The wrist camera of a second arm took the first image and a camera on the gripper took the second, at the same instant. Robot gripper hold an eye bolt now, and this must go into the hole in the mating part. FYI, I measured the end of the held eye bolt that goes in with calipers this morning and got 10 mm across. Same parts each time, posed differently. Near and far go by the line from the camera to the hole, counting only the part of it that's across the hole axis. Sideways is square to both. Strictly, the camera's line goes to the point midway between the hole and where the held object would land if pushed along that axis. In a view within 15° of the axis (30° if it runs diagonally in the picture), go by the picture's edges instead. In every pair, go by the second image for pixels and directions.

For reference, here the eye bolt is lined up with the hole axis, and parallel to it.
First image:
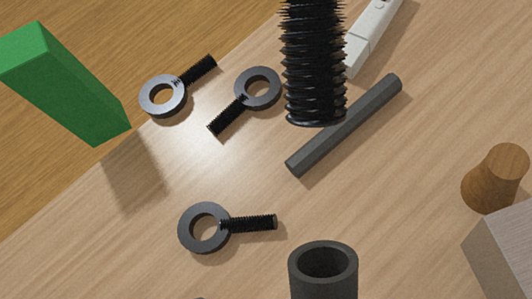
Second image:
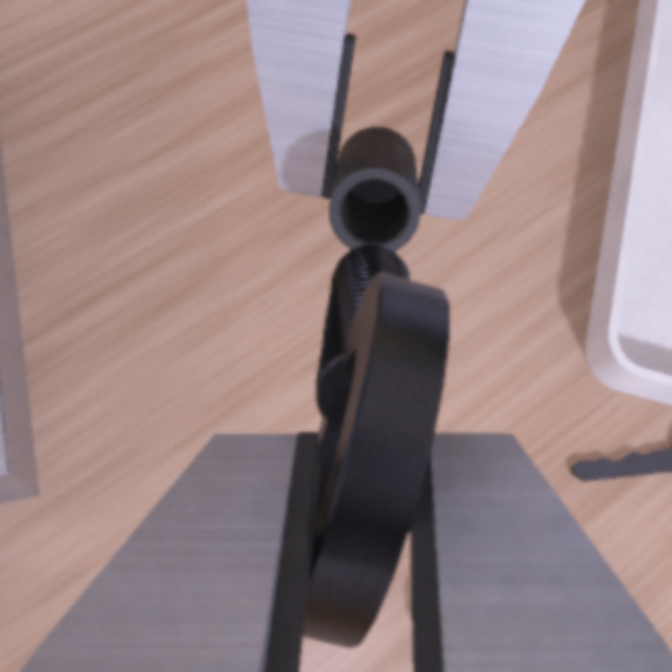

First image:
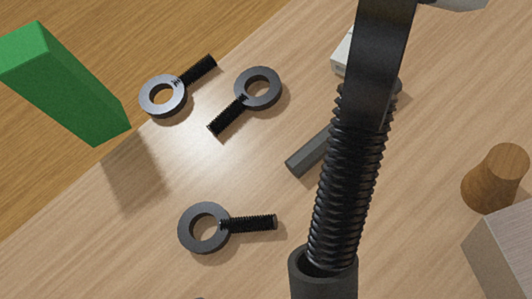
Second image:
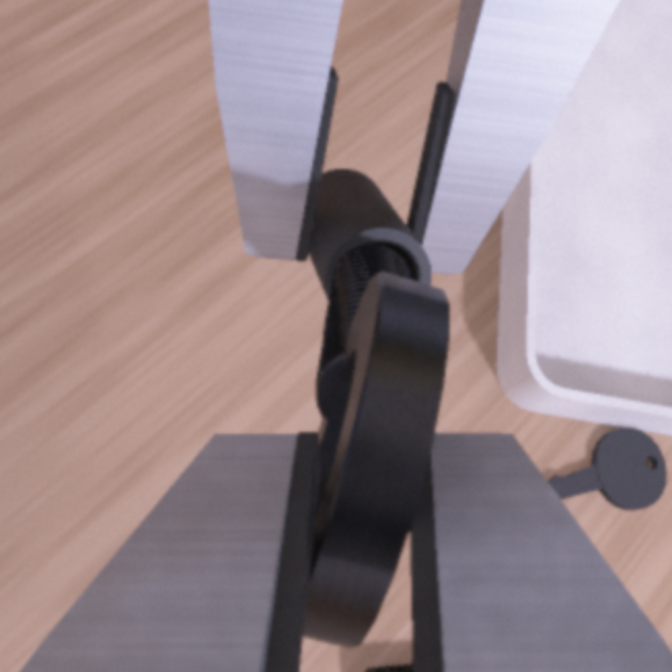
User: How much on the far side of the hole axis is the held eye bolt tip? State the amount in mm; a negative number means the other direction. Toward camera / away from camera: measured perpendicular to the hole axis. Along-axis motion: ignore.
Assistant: -1.2
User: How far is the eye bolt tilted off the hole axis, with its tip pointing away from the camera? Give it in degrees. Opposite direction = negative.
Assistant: 6
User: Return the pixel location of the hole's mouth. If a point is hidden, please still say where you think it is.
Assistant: (378, 280)
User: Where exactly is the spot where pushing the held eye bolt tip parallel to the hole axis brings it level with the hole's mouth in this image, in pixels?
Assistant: (369, 276)

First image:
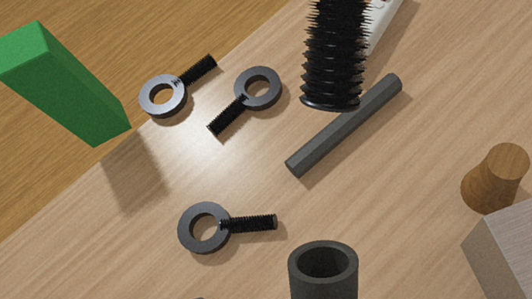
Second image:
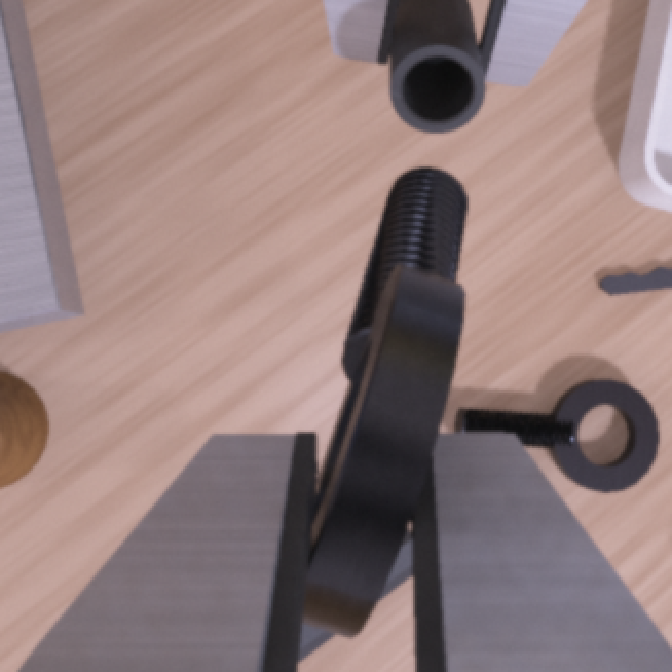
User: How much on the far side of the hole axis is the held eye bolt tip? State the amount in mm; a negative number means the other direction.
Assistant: 0.6
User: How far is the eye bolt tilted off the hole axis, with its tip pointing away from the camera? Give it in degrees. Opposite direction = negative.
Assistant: 1
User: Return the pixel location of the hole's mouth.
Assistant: (437, 90)
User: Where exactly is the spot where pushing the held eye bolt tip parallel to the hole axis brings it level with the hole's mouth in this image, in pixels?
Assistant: (422, 95)

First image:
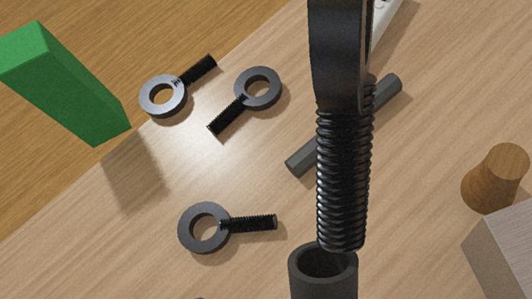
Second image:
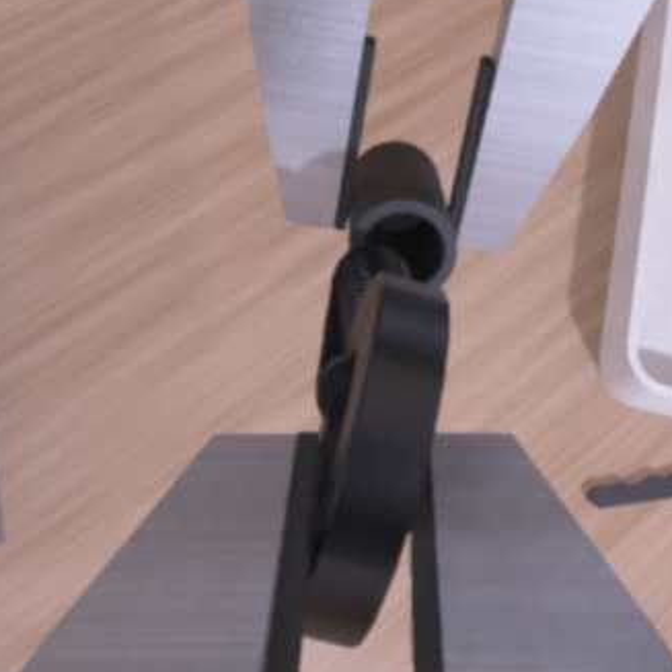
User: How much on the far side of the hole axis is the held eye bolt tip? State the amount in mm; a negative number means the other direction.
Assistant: 2.5
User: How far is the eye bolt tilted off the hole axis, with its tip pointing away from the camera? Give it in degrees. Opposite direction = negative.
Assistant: 2
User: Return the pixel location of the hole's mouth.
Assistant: (402, 252)
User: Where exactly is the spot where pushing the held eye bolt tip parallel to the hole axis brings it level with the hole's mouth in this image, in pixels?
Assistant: (370, 272)

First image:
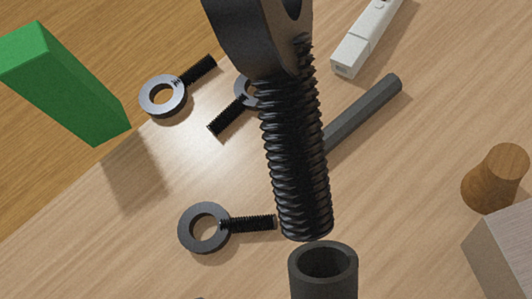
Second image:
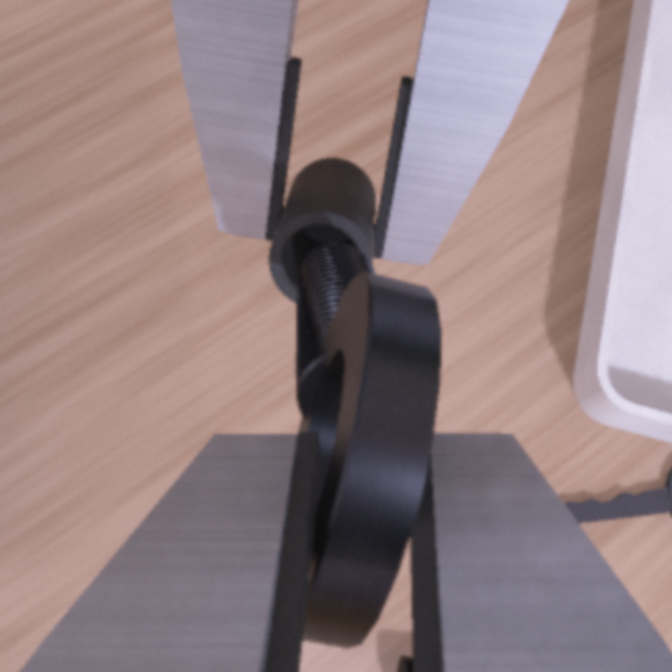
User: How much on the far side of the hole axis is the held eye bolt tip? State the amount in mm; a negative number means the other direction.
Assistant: -1.3
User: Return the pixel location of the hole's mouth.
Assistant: (320, 261)
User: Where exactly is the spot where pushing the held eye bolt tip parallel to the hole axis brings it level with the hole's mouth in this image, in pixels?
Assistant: (339, 255)

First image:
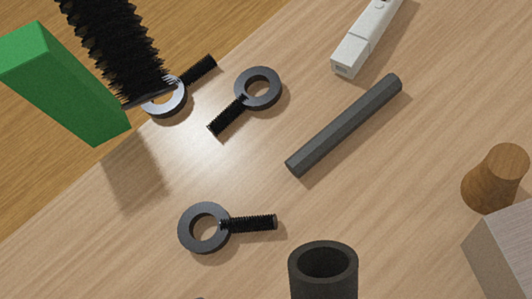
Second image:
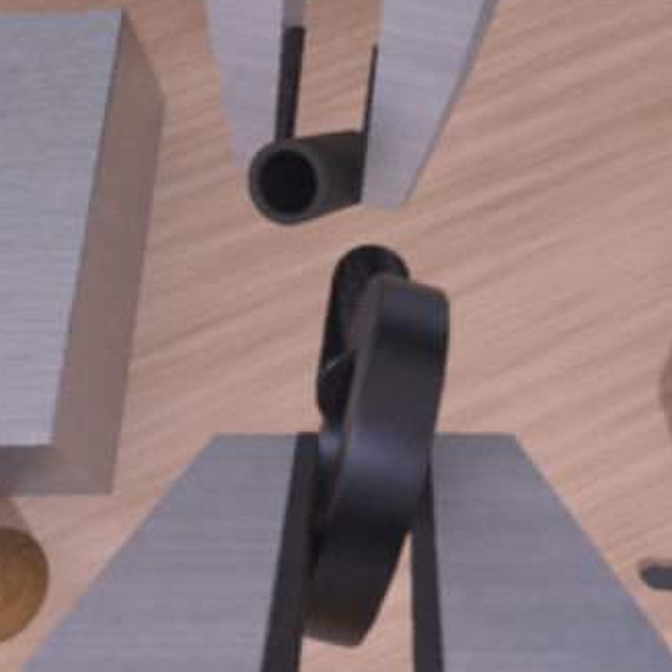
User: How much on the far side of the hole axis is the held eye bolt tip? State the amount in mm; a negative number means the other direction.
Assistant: -20.9
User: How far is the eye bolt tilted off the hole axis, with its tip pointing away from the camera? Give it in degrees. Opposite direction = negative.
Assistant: 14
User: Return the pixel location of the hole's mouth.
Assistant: (286, 182)
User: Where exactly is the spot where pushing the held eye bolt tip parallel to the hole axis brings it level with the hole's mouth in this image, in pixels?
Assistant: (439, 241)
